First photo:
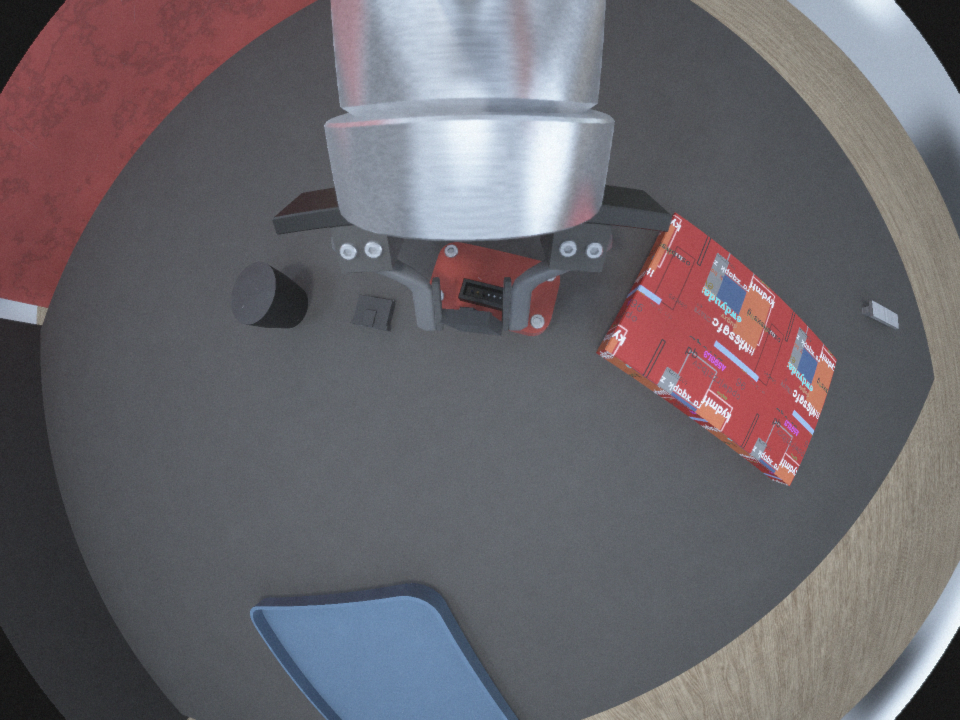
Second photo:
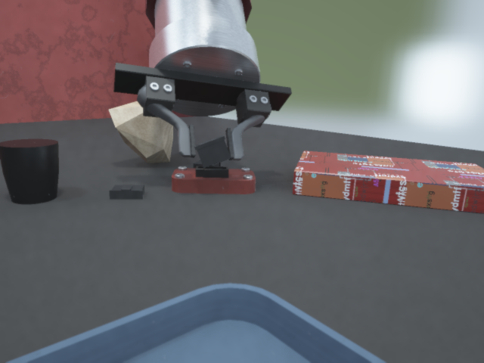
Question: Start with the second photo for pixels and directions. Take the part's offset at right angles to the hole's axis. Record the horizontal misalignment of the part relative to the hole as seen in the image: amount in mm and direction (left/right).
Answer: 3.1 mm right
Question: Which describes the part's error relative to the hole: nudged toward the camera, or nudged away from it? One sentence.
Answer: It's nudged toward the camera.
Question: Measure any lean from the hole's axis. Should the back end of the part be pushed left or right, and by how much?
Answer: Right, 21°
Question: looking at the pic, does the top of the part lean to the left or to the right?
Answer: left
